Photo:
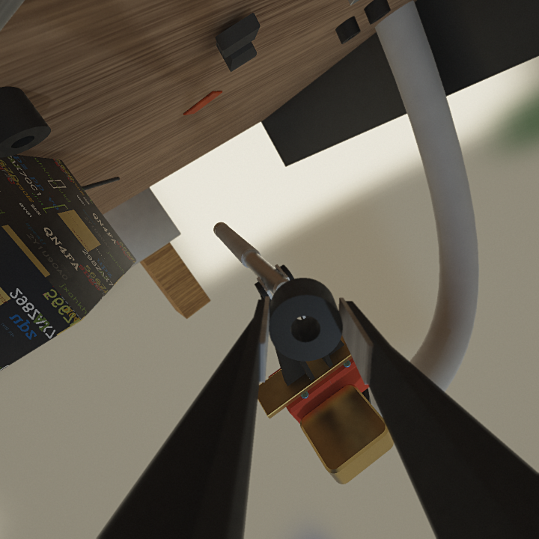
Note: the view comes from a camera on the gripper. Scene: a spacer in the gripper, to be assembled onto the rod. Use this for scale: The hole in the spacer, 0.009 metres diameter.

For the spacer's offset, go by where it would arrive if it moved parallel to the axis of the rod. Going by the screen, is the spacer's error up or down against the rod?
The error is up on the screen.
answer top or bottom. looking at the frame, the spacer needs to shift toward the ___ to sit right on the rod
bottom
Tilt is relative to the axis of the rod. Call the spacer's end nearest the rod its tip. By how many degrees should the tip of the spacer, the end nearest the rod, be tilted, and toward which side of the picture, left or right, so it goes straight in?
20° to the left
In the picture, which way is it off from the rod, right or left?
left
